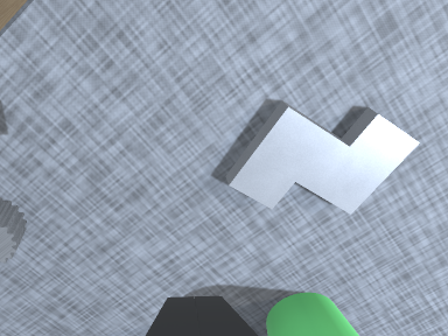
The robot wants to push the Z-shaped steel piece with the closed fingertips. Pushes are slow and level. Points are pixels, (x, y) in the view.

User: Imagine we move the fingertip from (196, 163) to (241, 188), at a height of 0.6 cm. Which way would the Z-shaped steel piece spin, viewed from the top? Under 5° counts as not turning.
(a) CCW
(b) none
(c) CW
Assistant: a
